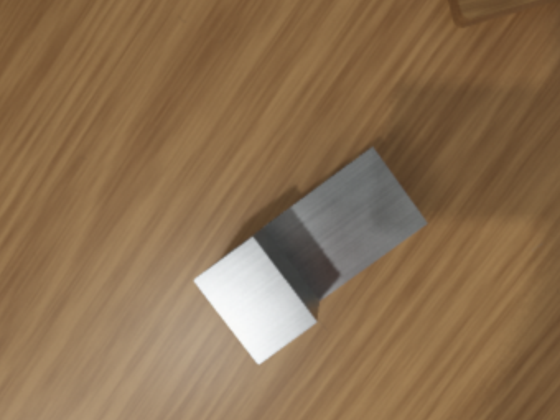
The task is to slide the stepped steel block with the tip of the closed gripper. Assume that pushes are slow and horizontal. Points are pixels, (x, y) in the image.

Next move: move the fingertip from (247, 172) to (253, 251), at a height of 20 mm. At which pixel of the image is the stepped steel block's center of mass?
(295, 262)

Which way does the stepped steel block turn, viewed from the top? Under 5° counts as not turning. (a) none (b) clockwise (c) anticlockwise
c
